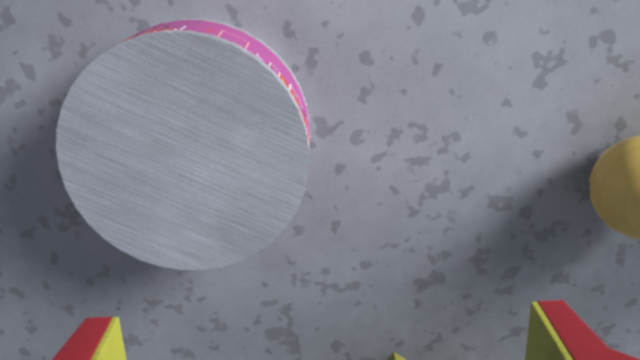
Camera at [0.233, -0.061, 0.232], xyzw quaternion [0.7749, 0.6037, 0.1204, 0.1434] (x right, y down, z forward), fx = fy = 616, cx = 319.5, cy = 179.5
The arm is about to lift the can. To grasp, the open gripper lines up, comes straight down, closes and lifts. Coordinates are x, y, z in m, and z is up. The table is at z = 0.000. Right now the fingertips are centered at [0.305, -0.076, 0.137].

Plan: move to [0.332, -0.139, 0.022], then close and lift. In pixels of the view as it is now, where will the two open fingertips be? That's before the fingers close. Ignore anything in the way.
[80, 261] and [273, 254]

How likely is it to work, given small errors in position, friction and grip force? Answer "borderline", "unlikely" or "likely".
unlikely

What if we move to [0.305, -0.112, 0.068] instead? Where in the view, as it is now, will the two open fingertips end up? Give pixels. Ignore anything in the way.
[76, 239] and [326, 229]

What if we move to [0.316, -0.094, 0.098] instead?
[117, 314] and [409, 304]
